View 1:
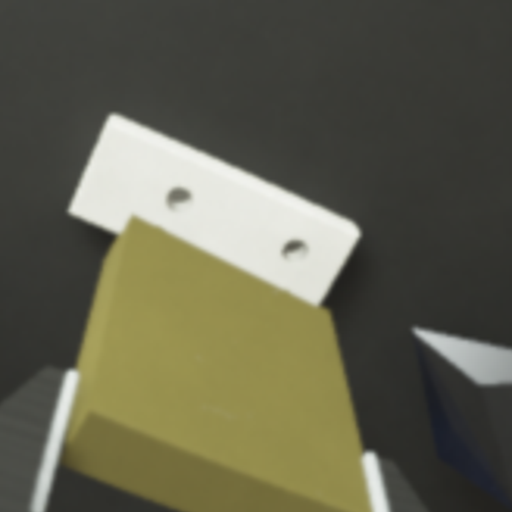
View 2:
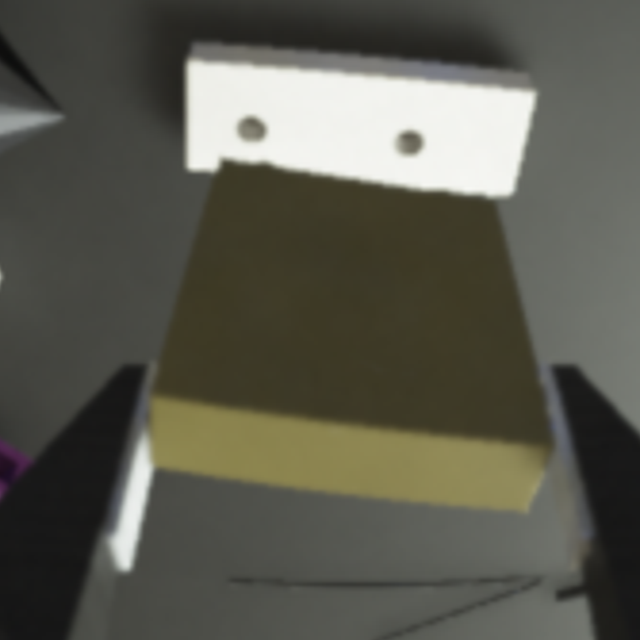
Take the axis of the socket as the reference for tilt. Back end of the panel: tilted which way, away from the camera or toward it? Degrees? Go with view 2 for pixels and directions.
Toward the camera, 5°
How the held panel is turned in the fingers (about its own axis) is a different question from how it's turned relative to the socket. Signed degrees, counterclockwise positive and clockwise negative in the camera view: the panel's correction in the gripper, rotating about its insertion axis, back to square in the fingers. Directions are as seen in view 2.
10°
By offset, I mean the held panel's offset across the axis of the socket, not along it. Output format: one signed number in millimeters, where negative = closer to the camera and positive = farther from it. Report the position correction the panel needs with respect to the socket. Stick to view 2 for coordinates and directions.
3.6
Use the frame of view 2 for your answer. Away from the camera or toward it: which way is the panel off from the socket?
toward
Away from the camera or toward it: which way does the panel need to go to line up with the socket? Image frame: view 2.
away
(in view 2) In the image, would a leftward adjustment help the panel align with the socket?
Yes
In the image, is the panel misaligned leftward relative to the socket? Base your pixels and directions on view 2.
No
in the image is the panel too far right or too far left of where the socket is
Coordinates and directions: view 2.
too far right
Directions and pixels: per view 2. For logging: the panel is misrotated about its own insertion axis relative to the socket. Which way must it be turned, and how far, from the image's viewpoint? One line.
counterclockwise 4 degrees
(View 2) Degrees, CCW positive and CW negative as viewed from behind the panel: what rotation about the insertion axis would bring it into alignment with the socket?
4°
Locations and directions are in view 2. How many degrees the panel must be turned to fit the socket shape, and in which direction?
4° counterclockwise
